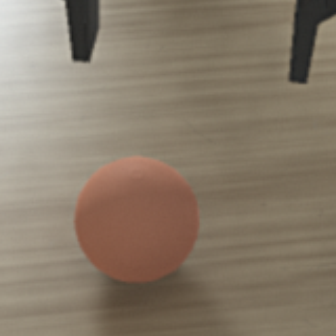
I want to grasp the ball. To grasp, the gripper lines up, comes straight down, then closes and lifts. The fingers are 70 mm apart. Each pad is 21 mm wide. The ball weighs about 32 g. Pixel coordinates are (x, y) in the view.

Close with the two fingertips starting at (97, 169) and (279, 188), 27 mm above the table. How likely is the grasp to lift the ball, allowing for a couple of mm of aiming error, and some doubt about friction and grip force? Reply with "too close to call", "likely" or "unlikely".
unlikely
